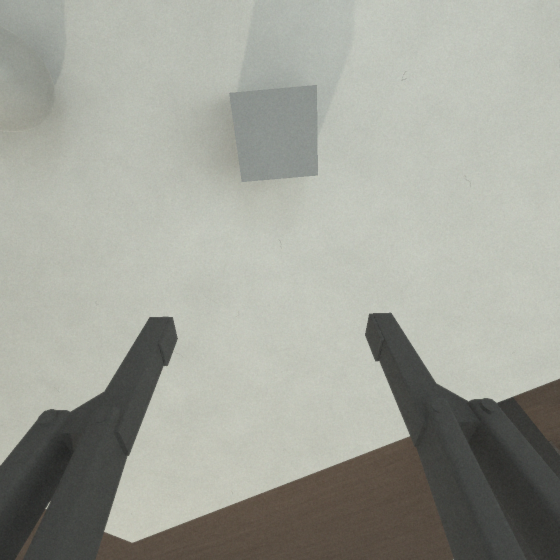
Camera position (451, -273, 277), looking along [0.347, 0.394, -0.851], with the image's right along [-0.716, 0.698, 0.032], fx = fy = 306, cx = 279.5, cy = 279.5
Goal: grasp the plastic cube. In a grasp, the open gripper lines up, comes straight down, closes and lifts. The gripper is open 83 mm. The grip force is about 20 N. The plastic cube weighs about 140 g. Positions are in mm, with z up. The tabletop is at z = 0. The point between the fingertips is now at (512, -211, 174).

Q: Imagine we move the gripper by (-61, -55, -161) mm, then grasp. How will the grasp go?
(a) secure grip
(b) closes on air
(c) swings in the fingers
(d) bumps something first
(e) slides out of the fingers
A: a

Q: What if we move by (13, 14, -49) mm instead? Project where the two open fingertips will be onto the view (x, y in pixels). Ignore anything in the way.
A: (202, 298) and (340, 296)

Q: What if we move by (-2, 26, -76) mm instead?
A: (238, 272) and (361, 270)

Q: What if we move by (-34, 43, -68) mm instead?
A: (292, 264) and (420, 262)
